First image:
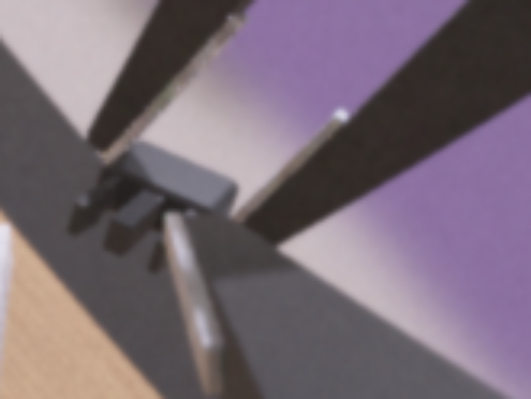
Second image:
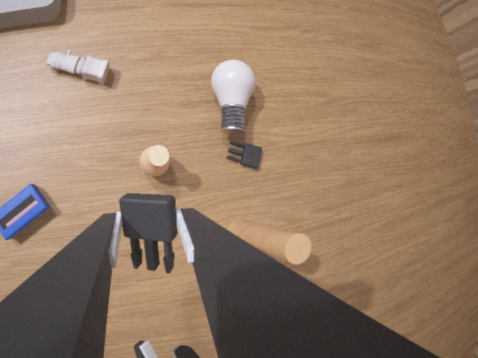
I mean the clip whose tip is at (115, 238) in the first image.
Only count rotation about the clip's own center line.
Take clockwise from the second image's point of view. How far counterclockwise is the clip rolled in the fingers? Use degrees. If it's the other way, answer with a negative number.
-24
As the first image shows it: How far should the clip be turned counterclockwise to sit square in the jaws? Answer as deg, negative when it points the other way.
-24
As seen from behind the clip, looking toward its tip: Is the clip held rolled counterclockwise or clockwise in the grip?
Clockwise
